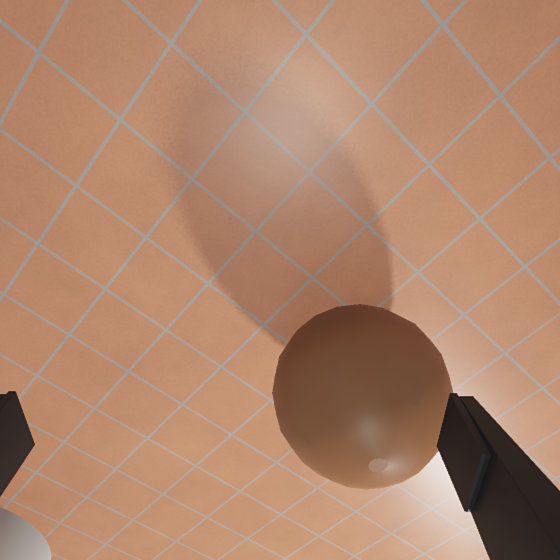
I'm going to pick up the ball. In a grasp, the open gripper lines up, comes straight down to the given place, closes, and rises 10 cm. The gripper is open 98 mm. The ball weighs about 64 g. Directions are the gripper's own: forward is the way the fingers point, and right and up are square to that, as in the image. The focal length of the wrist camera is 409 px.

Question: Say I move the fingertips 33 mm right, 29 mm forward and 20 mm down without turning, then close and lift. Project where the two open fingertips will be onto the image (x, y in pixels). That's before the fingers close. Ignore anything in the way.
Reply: (198, 396) and (501, 398)

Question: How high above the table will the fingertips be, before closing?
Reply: 36 mm

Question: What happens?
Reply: It's held firmly, and lifts cleanly.

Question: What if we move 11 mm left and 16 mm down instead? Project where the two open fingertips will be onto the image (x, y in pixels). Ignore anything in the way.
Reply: (0, 464) and (387, 466)

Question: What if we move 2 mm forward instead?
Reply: (32, 412) and (440, 413)

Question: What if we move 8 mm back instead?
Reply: (7, 444) and (454, 446)

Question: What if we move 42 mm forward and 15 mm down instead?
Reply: (106, 358) and (390, 360)

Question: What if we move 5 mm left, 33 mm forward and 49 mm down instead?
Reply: (101, 449) and (371, 450)

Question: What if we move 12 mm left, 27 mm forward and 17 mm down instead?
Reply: (52, 392) and (364, 393)

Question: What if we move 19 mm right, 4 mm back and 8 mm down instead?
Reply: (108, 456) and (522, 458)
